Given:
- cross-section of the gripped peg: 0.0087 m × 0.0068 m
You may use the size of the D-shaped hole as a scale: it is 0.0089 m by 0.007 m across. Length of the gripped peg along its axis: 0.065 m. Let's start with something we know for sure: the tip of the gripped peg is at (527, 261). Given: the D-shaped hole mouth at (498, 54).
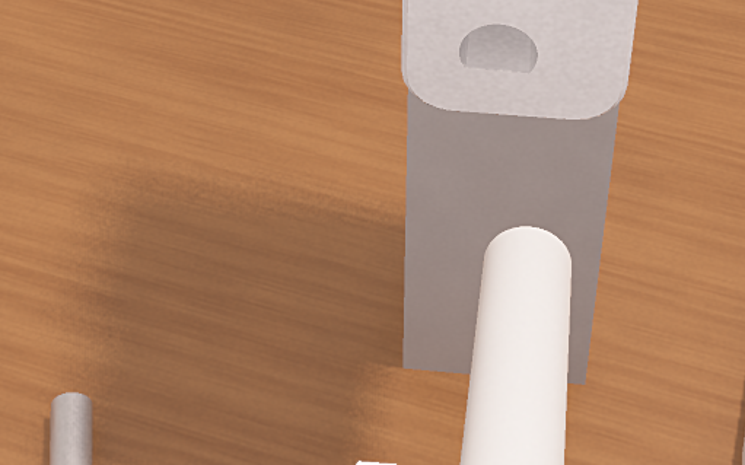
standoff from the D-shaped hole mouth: 32 mm
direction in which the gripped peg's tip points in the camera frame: [0.14, -0.44, 0.89]
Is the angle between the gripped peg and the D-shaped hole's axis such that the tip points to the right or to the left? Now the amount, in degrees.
right, 1°
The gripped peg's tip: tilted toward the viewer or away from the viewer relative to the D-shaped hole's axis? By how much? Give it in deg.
away, 15°
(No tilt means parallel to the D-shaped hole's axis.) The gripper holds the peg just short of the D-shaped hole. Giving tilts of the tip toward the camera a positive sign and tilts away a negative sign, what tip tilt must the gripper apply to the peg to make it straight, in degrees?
+15°
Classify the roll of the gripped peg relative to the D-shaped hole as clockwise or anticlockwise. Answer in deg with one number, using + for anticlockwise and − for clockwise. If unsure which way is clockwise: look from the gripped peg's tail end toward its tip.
2
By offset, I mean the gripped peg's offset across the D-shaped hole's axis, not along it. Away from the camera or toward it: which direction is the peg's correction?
Away from the camera.
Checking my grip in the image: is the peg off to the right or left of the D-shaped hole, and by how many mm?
Right, 5 mm
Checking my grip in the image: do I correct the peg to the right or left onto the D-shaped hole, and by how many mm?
Left, 5 mm
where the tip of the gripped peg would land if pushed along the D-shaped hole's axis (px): (540, 49)
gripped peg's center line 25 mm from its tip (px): (515, 420)
